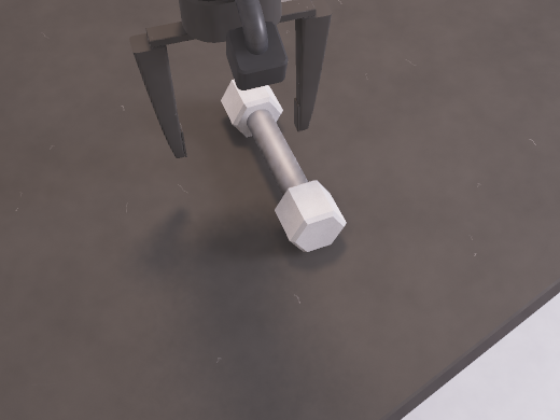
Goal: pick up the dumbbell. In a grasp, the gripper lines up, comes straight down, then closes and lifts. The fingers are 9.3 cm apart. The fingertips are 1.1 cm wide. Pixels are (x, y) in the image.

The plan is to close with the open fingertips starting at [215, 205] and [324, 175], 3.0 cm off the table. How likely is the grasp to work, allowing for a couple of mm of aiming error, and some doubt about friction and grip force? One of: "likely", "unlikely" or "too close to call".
unlikely
